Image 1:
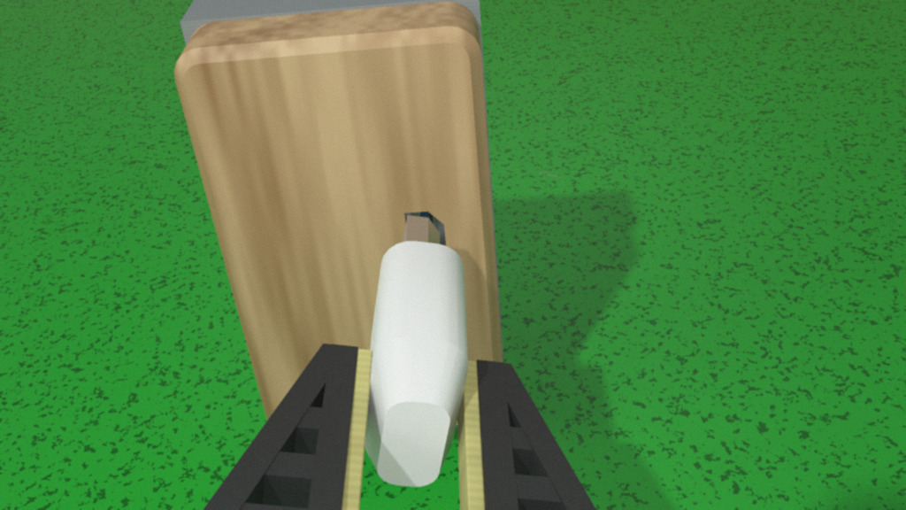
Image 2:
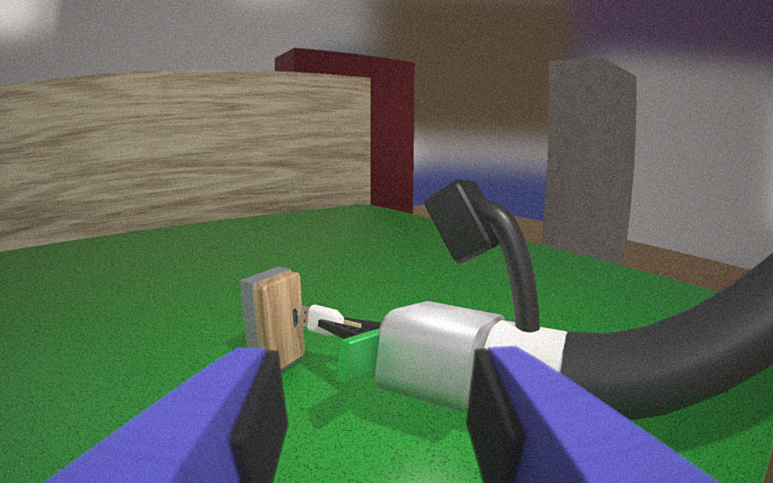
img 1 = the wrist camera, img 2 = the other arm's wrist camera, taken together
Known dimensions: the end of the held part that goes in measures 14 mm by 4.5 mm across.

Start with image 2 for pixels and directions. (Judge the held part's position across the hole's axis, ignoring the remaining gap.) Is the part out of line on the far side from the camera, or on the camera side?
On the camera side, 3 mm.
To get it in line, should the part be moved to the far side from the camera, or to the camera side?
To the far side from the camera, 3 mm.
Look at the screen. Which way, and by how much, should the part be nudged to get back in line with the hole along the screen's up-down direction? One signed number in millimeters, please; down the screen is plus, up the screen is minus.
+3 mm
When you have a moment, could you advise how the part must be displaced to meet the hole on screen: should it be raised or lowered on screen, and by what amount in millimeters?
Lowered, 3 mm
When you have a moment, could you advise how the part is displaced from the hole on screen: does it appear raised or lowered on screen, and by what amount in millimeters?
Raised, 3 mm
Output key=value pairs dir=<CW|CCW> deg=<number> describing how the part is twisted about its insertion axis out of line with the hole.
dir=CW deg=14
